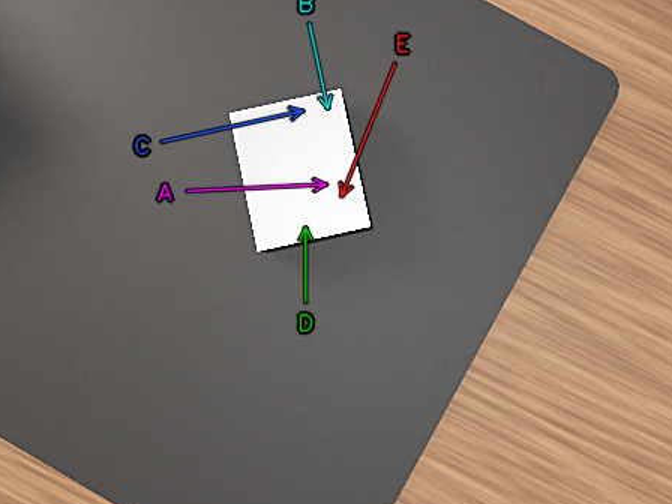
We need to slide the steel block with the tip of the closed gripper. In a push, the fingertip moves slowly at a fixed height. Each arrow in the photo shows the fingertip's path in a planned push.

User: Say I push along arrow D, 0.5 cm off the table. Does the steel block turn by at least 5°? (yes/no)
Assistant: no
